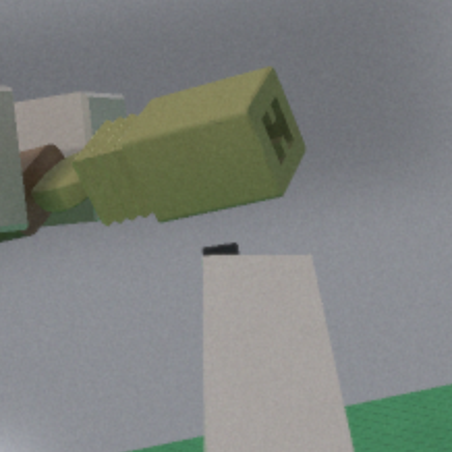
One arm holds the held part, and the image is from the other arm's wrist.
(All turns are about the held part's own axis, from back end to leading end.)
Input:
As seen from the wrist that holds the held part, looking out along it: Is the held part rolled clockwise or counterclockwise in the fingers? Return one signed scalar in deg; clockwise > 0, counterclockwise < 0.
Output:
29
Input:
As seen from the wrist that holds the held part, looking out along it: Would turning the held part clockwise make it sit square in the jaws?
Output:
No
